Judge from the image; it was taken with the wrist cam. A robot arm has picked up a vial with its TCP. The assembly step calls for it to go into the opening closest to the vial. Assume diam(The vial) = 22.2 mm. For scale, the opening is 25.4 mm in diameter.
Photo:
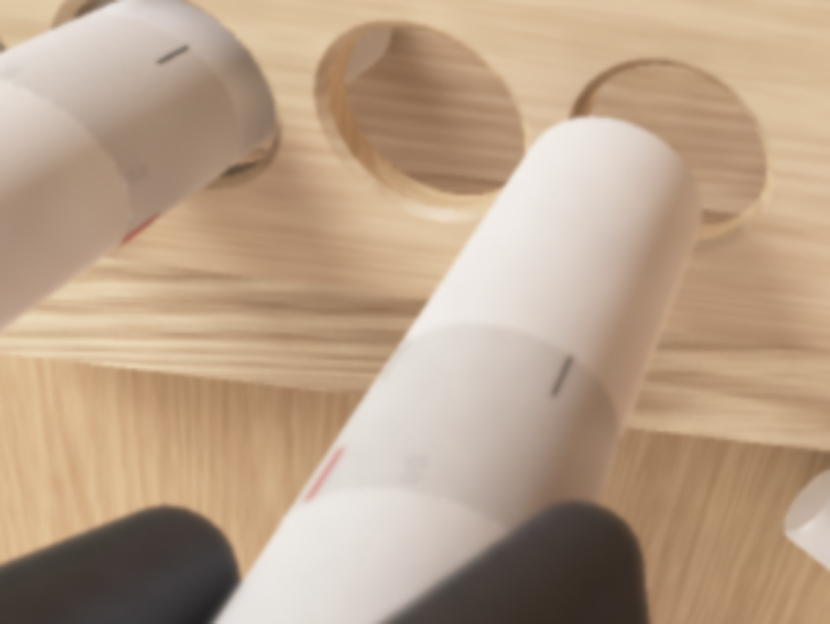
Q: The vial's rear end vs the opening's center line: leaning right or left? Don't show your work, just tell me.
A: Right
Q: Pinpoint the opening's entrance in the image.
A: (671, 160)
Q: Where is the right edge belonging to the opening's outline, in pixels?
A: (764, 160)
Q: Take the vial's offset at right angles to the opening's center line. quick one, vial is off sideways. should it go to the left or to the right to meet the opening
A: to the right
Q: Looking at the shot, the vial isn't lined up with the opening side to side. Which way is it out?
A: Left
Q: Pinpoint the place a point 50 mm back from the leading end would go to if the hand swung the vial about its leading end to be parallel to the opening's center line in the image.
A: (460, 419)
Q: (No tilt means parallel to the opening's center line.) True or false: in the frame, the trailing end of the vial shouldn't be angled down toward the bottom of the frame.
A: True
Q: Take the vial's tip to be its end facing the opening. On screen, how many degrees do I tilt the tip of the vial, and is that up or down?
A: 4°, down
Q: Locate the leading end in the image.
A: (615, 195)
